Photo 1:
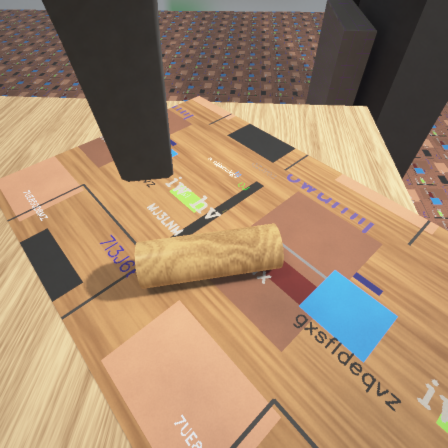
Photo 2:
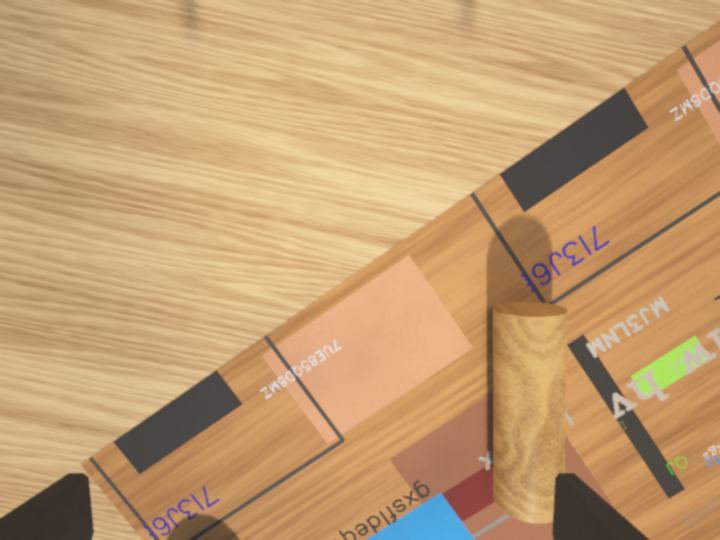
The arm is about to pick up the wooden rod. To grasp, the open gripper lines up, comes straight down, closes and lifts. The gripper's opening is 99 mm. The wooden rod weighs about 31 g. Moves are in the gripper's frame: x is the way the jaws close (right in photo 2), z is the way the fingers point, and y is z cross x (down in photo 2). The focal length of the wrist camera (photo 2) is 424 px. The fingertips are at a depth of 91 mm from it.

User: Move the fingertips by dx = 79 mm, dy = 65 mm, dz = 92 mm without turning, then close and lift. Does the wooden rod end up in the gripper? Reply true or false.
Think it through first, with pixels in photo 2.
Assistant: Open fingertips: (411, 500) and (635, 500)
Their height above the table: 8 mm
Way in: clear.
The fingers overlap it by 20 mm from their tips.
Width at the pads: 27 mm
Once gripped, the pads press on it head-on.
Weight: about 31 g
Center of mass: (528, 407), 41 mm horizontally from the middle of where it's gripped
The pads can hold that.
Answer: true

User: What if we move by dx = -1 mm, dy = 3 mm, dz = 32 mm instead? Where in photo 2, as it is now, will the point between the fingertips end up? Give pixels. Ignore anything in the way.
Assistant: (329, 440)

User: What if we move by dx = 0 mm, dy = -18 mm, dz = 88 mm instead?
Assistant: (342, 321)
